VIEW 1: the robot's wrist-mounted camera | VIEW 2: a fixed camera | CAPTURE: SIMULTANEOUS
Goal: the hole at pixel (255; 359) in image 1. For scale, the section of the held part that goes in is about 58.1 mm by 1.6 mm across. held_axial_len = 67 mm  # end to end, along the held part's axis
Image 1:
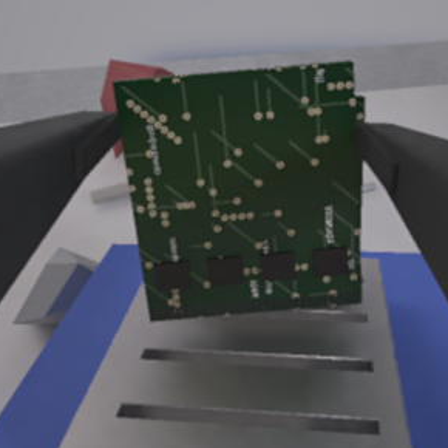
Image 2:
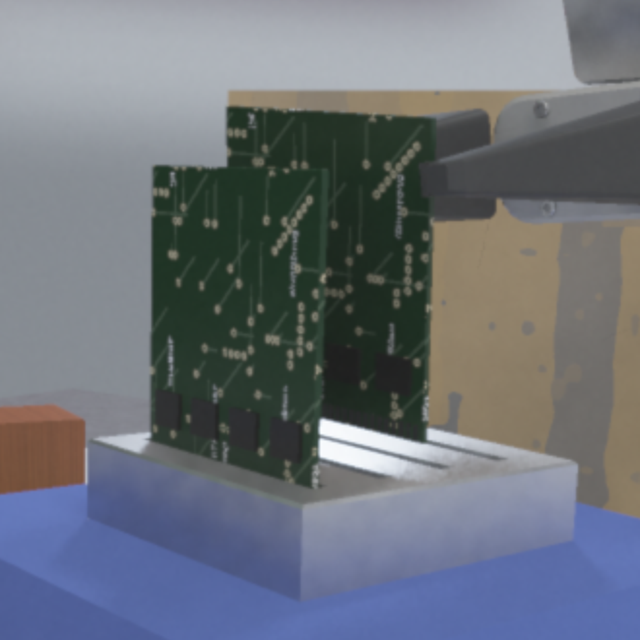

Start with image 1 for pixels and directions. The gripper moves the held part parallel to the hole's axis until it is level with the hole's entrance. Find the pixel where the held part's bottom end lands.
(257, 331)

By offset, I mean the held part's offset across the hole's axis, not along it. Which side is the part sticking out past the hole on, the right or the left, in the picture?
right

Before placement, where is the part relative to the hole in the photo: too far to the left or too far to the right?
It's too far to the right.

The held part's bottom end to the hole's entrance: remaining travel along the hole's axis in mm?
6.9 mm

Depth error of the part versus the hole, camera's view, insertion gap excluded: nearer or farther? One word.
farther

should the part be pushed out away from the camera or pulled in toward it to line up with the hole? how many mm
pulled in toward the camera, 9.9 mm

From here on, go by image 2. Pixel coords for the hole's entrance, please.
(354, 444)

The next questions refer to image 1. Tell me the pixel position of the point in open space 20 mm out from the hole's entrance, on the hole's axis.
(252, 296)

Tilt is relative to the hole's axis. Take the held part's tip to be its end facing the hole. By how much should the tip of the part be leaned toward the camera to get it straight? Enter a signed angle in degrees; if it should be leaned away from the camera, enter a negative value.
-5°

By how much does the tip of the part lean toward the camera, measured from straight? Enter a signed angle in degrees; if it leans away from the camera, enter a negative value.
5°

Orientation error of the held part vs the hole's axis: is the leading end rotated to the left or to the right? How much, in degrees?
2 deg right

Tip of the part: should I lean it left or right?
Left.

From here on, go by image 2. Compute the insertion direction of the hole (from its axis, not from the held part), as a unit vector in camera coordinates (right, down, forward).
[-0.05, 0.98, 0.18]

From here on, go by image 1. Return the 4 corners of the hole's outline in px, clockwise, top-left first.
(145, 348), (371, 360), (373, 371), (141, 358)

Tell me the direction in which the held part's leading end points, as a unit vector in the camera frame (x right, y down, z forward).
[0.08, 0.96, 0.26]

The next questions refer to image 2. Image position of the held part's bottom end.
(323, 419)

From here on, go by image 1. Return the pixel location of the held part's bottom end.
(256, 311)

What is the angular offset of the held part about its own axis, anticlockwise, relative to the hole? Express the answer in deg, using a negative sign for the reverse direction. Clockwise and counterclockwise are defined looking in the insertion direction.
8

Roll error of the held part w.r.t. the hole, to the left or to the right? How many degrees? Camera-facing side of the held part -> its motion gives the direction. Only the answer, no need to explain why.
8 deg right

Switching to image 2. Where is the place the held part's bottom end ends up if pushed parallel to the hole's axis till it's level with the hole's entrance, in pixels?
(322, 449)

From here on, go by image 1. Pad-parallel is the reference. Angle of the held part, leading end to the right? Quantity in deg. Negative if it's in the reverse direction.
8

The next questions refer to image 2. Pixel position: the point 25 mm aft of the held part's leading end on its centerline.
(323, 308)
